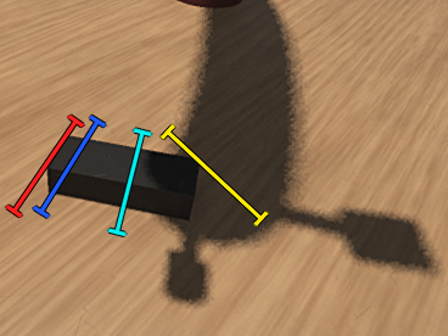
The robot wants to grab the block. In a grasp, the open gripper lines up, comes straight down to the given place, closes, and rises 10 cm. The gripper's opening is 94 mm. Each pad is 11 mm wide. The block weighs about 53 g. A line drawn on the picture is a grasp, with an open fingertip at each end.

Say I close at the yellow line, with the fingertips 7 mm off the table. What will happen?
The fingers miss it, and close on air.
